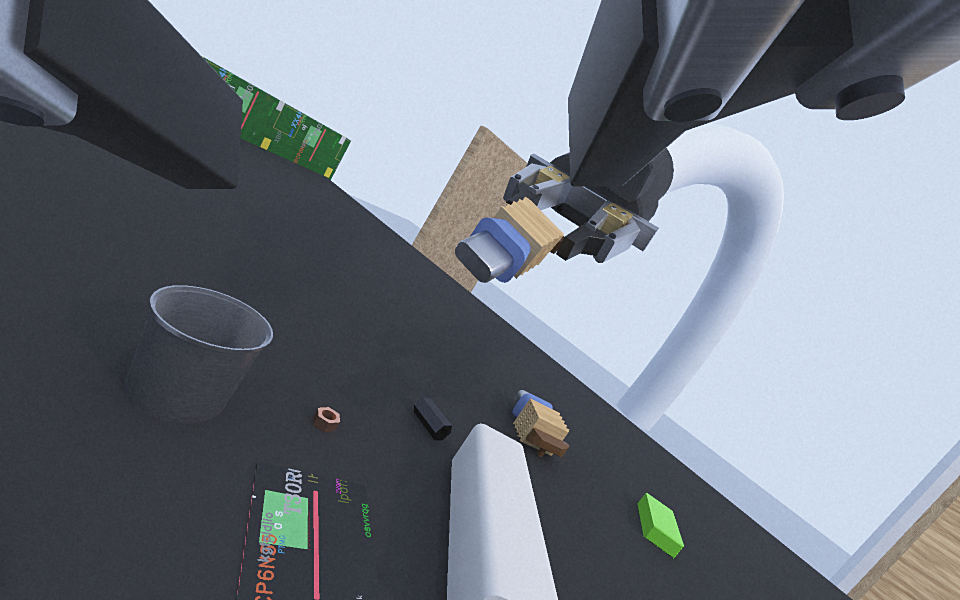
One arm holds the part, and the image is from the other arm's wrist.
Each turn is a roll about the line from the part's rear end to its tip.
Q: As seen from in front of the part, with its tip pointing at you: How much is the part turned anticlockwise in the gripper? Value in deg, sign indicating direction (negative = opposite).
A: -12
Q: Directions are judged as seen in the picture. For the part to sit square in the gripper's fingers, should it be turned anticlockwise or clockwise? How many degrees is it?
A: 12° anticlockwise
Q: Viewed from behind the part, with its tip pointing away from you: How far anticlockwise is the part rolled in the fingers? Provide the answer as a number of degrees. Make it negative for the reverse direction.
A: 12
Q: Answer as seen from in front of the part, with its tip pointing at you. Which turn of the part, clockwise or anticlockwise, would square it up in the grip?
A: Anticlockwise
